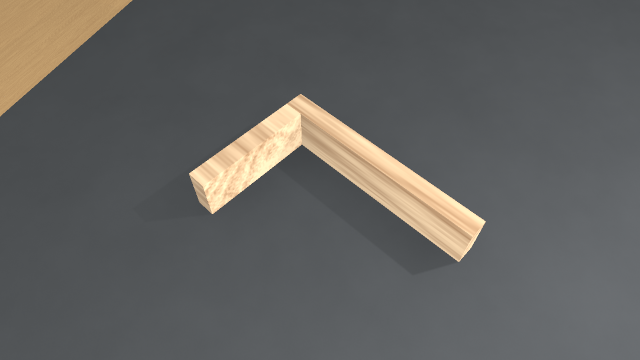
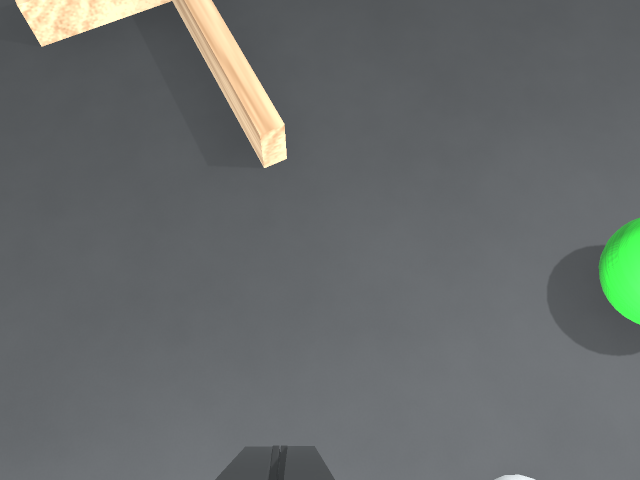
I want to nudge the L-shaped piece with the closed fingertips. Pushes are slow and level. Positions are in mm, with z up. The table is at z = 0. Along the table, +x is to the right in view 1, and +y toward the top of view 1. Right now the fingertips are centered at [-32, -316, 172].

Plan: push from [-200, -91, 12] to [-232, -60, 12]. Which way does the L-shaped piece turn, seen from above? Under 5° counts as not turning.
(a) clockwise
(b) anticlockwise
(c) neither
c
